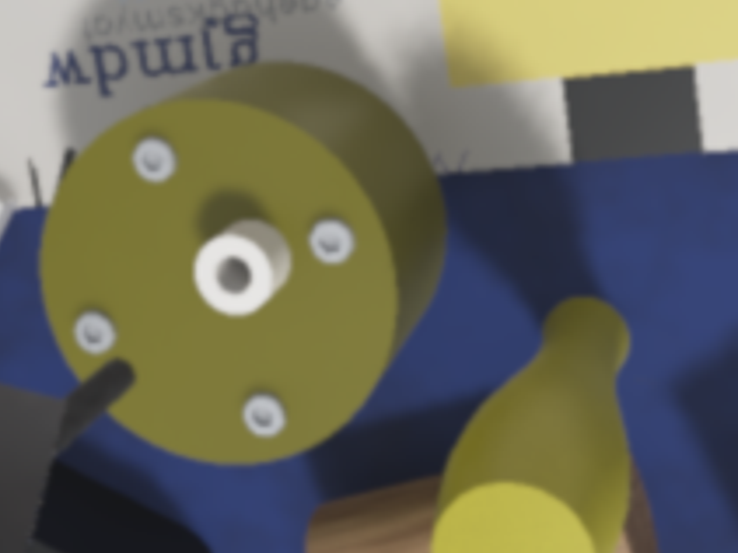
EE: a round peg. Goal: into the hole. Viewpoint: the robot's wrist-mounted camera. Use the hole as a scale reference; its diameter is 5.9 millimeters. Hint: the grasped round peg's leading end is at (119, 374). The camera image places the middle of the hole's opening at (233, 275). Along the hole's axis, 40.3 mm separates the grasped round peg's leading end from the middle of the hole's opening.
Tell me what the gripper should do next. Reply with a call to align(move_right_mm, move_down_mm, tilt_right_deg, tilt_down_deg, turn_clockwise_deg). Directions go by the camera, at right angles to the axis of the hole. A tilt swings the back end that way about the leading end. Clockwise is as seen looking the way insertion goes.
align(-0.1, 0.0, 0, 0, 0)
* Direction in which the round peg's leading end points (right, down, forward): [0.26, -0.17, 0.95]
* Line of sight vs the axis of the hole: 27°
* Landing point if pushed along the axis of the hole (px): (233, 275)
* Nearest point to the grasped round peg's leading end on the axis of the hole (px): (118, 374)
